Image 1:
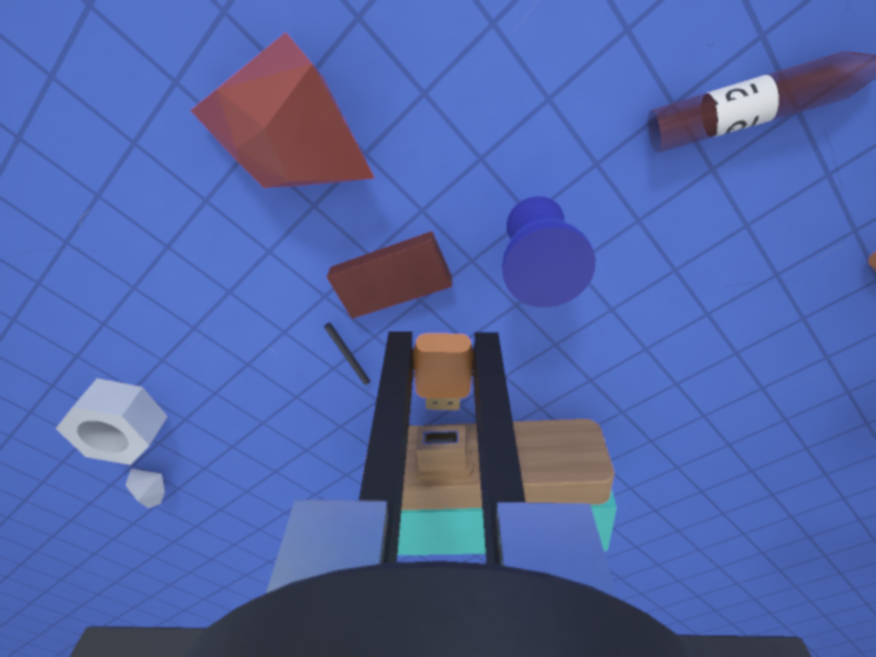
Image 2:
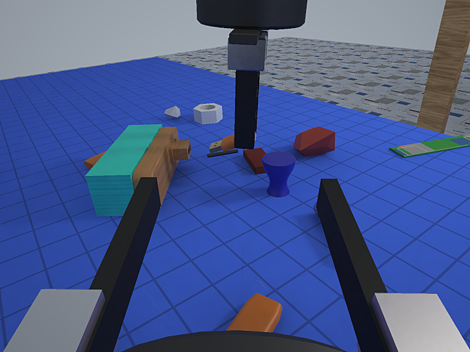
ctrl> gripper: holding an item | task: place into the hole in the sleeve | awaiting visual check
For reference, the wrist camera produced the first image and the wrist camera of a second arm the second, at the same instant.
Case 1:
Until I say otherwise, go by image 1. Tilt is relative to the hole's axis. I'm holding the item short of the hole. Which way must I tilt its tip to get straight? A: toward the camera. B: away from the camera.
A

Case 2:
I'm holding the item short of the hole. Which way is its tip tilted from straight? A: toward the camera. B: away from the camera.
B

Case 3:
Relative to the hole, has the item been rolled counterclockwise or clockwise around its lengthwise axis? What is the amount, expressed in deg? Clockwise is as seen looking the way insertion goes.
0 deg

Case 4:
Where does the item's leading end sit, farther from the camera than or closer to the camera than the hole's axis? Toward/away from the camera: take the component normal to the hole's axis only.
Closer
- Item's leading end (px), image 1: [442, 404]
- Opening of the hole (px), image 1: [440, 437]
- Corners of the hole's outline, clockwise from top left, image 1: [425, 433], [456, 431], [456, 442], [424, 443]
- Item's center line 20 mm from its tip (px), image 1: [443, 377]
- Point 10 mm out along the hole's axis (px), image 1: [438, 419]
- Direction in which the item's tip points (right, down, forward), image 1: [0.00, 0.57, 0.82]
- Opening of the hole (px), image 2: [189, 149]
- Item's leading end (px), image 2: [210, 148]
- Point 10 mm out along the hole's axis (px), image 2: [200, 149]
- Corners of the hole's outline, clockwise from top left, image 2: [189, 144], [190, 149], [188, 155], [187, 150]
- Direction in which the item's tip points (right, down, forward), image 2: [-0.93, 0.26, 0.28]
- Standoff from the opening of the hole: 20.0 mm
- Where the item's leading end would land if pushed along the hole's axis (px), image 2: [188, 149]
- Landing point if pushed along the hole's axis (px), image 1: [447, 440]

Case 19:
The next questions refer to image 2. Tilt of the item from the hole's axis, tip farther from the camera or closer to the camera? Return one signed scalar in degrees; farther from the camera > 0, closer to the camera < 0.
13

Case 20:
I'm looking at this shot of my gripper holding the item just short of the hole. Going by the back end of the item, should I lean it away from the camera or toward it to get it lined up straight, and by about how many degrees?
Away from the camera, 13°
